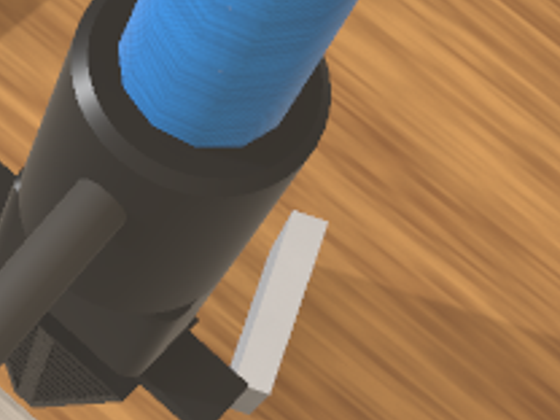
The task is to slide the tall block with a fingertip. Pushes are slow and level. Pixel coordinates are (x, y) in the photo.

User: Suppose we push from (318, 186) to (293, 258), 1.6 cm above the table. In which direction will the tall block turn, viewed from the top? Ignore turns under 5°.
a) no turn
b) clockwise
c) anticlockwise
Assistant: a
